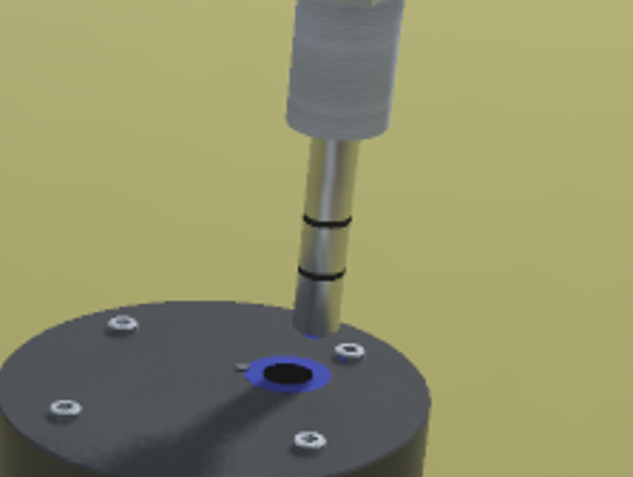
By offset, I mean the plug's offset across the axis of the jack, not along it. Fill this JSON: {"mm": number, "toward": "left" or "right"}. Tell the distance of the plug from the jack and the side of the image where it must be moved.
{"mm": 3.3, "toward": "left"}
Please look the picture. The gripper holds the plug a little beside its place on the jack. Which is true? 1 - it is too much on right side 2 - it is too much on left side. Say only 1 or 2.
1
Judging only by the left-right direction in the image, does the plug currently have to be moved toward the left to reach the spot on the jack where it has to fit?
Yes
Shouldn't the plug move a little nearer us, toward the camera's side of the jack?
Yes
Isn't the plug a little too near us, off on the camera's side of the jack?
No
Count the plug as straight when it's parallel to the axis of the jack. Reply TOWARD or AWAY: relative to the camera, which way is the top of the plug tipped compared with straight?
TOWARD
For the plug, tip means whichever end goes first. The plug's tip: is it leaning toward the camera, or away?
away
